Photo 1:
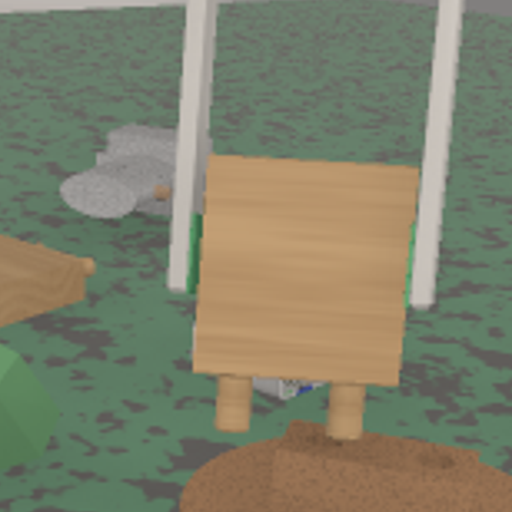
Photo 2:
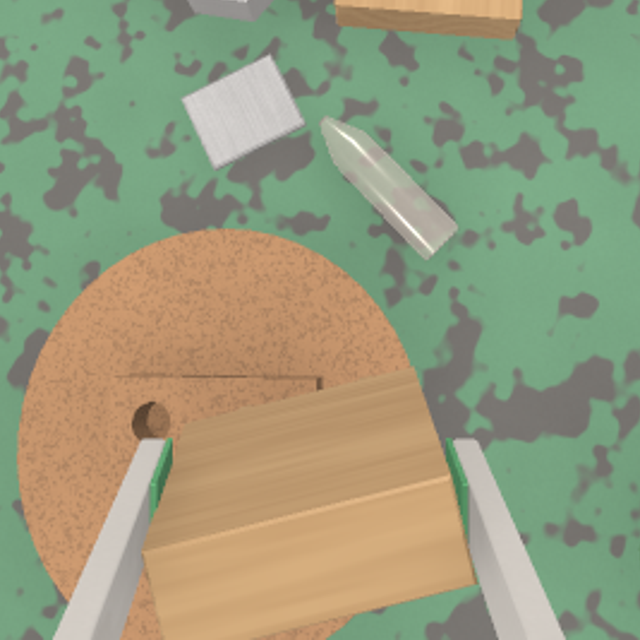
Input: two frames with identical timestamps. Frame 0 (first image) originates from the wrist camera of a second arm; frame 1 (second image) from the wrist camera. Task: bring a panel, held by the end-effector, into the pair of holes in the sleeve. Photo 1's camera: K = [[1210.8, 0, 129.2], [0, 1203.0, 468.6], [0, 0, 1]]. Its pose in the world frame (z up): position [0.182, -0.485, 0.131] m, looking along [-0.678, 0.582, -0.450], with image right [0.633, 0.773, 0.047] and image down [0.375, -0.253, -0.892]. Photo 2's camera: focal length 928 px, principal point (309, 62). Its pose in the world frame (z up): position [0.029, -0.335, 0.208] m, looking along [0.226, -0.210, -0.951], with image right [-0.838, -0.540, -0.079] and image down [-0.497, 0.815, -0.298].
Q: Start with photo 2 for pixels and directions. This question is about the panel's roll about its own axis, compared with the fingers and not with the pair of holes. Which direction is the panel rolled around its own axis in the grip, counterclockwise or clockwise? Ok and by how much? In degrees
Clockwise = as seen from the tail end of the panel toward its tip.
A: 14 degrees counterclockwise

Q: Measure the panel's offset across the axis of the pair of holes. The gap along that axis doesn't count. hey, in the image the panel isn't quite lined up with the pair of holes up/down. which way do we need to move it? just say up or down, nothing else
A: down

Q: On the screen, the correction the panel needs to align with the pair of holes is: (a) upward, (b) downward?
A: (b) downward

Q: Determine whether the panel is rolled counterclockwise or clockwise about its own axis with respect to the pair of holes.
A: Counterclockwise

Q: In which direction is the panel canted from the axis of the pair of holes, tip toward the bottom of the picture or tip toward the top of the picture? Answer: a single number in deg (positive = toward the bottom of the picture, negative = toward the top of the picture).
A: -17

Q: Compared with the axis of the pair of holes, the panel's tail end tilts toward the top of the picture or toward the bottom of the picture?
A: Down

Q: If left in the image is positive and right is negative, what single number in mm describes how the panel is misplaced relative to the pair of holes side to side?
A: -18 mm

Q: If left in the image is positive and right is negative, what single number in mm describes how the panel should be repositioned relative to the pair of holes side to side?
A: +18 mm

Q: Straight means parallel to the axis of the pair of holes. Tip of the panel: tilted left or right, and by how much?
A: Left by 4°

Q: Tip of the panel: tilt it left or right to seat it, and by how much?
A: Right by 4°
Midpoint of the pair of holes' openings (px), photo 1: (378, 450)
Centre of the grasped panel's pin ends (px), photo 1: (287, 435)
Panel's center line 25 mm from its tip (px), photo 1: (298, 309)
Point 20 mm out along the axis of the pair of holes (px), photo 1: (393, 355)
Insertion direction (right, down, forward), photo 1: [-0.05, 0.89, 0.45]
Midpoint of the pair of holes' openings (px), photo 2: (211, 424)
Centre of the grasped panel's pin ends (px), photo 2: (309, 408)
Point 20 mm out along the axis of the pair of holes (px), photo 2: (188, 433)
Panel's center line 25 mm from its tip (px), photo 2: (309, 469)
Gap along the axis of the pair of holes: 1 mm
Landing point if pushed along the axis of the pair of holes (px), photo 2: (309, 408)
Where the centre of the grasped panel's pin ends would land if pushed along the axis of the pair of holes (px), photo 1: (286, 440)
